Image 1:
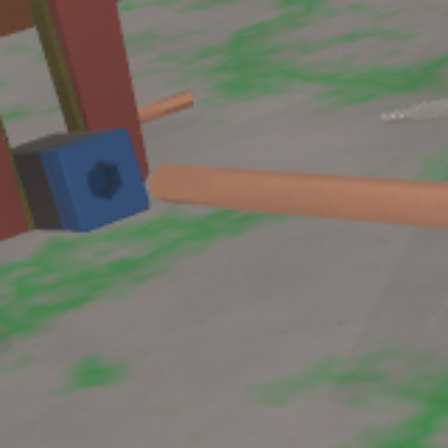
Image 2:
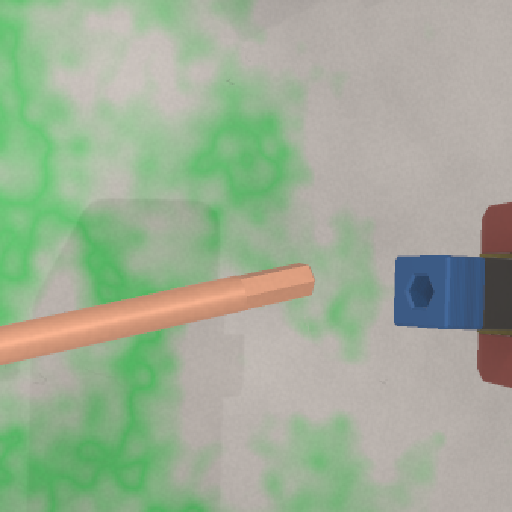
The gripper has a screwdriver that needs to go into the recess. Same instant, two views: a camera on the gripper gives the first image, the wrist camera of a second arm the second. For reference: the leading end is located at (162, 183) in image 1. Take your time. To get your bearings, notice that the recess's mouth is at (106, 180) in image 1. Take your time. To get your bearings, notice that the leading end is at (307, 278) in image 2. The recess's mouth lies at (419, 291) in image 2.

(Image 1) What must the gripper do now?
Tilt the screwdriver's rear end 3° up in the image and 15° towards the camera, pivoting on its leading end. Twist it 7° counterclockwise, as seen from its rear end. Move the screwdriver 1.2 mm away from the camera. Then slide it straight in.
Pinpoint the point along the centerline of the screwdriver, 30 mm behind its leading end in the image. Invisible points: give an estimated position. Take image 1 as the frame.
(348, 198)
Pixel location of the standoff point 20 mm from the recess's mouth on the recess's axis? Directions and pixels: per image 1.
(176, 179)
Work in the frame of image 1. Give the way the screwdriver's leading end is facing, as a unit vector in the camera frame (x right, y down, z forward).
[-0.63, -0.07, 0.78]
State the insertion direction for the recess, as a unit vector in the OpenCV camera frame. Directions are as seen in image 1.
[-0.41, -0.02, 0.91]
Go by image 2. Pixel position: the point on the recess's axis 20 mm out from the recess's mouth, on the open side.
(299, 287)
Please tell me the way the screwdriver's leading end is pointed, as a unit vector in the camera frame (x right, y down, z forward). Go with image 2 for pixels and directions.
[0.93, -0.19, 0.30]
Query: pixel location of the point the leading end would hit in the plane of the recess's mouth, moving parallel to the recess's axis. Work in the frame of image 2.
(418, 282)
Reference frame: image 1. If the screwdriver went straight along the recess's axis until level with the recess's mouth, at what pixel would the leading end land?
(97, 184)
